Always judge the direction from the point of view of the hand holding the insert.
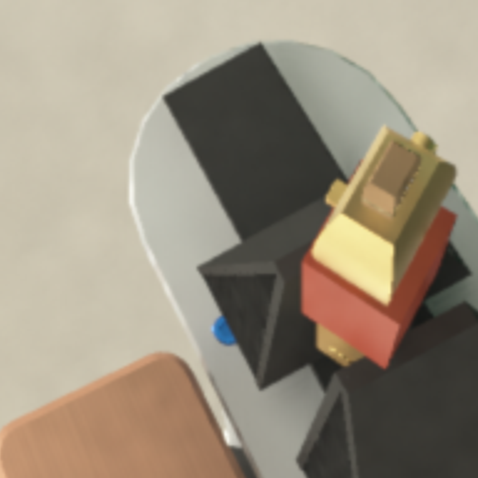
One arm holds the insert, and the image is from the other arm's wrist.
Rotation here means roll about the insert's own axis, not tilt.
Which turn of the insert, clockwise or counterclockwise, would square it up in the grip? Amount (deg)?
counterclockwise, 29°
